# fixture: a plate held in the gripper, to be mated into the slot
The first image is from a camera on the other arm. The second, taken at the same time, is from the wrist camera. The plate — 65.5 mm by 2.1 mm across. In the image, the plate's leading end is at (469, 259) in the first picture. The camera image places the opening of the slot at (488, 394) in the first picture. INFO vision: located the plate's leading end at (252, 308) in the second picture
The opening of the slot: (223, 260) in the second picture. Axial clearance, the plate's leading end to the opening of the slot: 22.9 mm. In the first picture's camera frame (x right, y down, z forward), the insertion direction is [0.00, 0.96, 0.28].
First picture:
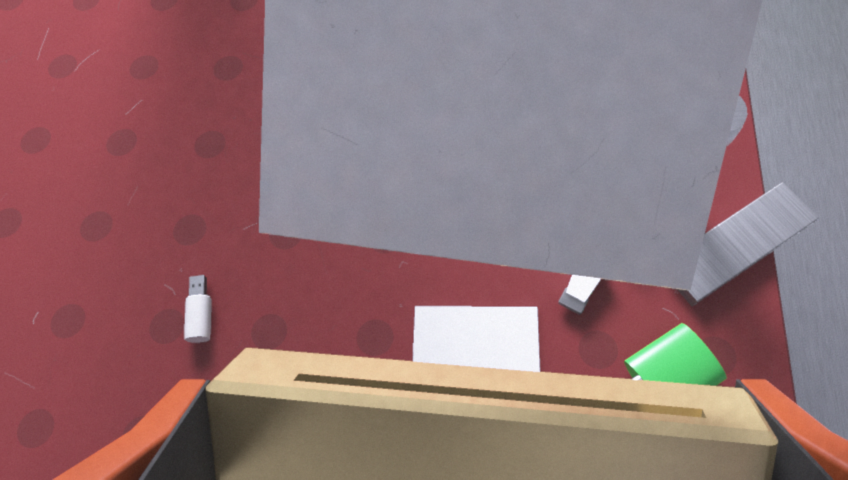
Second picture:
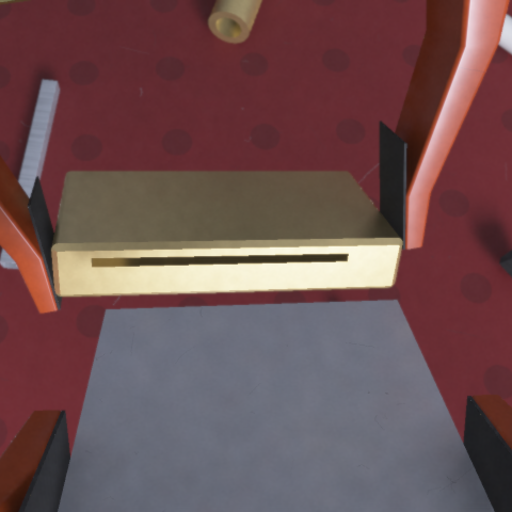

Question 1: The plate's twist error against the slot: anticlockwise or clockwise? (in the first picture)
The twist error is anticlockwise.
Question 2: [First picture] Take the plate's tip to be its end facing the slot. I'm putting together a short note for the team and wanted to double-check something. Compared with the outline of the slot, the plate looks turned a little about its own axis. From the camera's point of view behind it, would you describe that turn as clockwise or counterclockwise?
Counterclockwise
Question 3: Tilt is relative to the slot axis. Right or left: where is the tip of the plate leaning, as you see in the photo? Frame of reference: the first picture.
left
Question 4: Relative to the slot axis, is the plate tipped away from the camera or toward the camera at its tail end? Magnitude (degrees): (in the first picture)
toward, 1°
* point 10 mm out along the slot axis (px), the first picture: (490, 337)
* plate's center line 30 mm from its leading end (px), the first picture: (496, 55)
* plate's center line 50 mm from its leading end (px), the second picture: (270, 479)
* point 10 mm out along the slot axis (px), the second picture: (228, 280)
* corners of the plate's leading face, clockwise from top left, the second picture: (109, 308), (393, 299), (392, 307), (110, 316)
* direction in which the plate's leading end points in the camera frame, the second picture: [-0.03, -0.48, 0.88]
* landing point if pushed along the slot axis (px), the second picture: (236, 258)
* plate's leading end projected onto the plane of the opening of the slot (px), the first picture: (467, 393)
